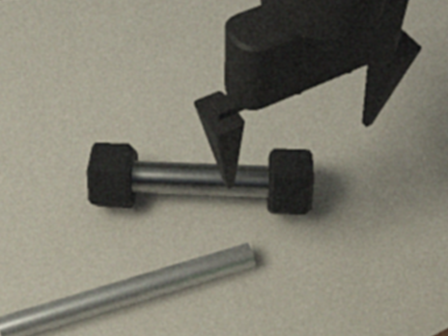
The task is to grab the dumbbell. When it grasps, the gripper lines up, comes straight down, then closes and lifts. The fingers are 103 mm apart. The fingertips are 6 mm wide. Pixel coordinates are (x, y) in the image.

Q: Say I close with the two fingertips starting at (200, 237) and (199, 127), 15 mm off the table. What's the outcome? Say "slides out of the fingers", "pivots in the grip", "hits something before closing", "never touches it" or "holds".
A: holds
